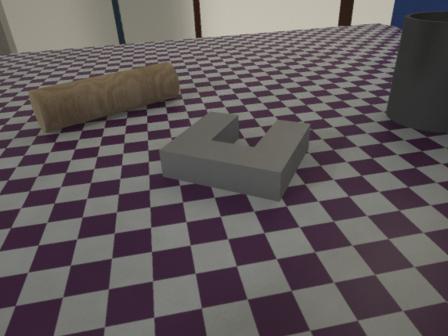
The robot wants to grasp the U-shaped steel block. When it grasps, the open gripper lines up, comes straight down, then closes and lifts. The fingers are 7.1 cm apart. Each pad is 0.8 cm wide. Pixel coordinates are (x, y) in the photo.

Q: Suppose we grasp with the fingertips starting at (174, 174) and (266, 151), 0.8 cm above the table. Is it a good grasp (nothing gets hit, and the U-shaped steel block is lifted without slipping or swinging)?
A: No.
